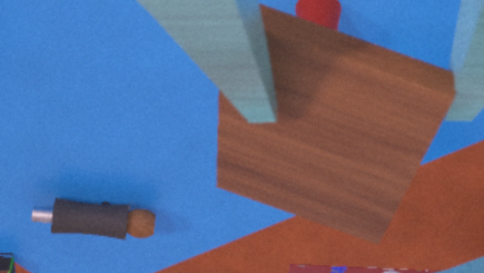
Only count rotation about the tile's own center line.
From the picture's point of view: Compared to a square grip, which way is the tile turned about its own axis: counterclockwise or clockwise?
Clockwise
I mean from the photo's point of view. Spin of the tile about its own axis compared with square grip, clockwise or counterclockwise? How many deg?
Clockwise, 18°
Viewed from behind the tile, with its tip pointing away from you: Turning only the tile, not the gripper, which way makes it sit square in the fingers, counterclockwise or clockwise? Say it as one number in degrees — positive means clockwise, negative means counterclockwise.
-18
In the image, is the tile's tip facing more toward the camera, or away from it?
Away
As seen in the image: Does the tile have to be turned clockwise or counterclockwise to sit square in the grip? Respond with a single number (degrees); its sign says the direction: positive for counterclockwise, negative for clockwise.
18
